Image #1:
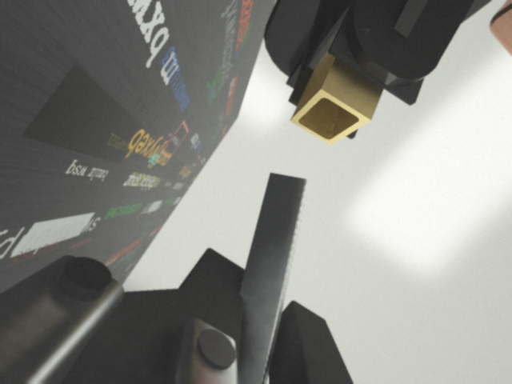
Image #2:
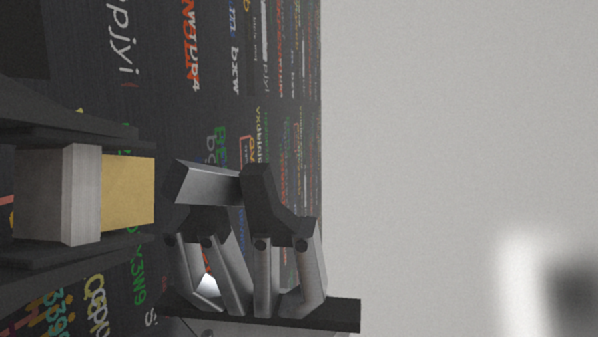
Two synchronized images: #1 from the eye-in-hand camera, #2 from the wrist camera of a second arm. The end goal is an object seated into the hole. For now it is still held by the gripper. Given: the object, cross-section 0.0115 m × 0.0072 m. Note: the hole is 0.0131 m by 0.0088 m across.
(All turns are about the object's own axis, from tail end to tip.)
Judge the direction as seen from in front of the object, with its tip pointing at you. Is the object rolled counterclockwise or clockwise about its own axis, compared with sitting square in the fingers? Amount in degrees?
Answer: 26° clockwise
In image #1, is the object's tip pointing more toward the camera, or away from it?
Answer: away
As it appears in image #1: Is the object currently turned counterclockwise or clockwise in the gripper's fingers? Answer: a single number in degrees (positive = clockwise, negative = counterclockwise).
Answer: -26
